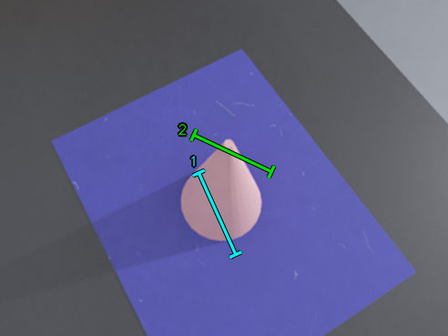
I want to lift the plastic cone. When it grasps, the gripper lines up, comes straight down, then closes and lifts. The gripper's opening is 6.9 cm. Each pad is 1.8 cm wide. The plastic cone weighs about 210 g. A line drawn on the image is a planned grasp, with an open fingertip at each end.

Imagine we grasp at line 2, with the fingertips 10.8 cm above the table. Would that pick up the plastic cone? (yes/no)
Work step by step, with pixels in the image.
Open fingertips: [193, 135] and [271, 171]
Way in: clear.
The fingers overlap it by 2.2 cm from their tips.
Width at the pads: 1.9 cm
Once gripped, the pads press on it about 15° from head-on.
Weight: about 210 g
Center of mass: [222, 188], 0.2 cm horizontally from the middle of where it's gripped
The pads can hold that.
Answer: yes
